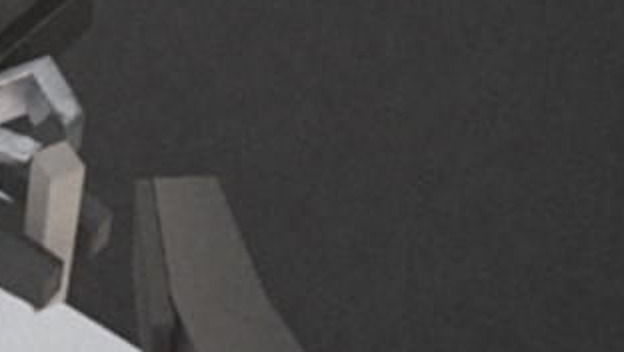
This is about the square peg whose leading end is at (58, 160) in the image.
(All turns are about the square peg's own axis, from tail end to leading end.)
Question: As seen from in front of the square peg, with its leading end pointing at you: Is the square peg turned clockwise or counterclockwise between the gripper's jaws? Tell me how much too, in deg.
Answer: 23 deg clockwise
